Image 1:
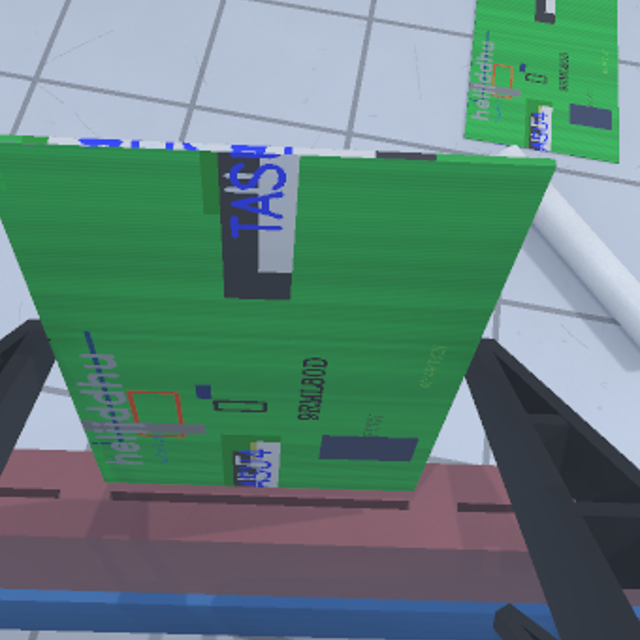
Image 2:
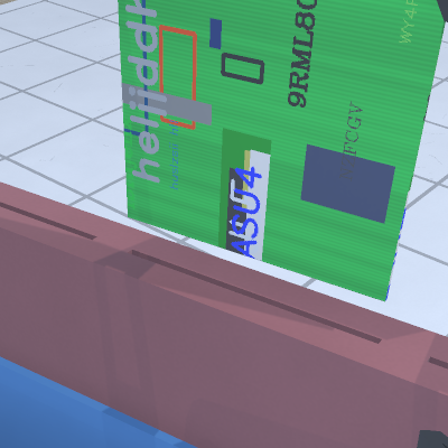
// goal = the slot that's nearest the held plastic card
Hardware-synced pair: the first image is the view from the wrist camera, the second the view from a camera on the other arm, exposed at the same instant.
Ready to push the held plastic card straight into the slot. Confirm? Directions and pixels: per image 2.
Yes. It's lined up and straight, so slide it straight in.
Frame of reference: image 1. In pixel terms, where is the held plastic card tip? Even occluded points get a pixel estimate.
(260,485)
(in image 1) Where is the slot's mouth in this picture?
(260,500)
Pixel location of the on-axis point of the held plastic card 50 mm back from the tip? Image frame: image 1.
(263,343)
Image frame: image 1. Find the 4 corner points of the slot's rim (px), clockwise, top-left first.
(113,491), (405,500), (405,509), (112,500)
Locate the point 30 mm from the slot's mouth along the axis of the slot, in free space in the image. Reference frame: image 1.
(264,433)
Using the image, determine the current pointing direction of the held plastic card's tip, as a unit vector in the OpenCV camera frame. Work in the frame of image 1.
[-0.05, 0.53, 0.85]
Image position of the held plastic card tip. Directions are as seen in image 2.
(248,256)
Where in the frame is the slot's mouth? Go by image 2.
(246,293)
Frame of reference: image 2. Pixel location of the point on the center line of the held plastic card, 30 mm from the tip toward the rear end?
(259,86)
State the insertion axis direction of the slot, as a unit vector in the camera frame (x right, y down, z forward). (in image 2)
[-0.05, 0.76, 0.65]
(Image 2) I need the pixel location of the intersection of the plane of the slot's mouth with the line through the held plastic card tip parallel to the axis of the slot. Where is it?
(245,292)
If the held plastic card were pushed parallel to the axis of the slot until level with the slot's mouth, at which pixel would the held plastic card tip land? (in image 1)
(259,500)
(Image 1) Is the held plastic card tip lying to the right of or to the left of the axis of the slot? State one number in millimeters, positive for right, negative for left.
-0.2
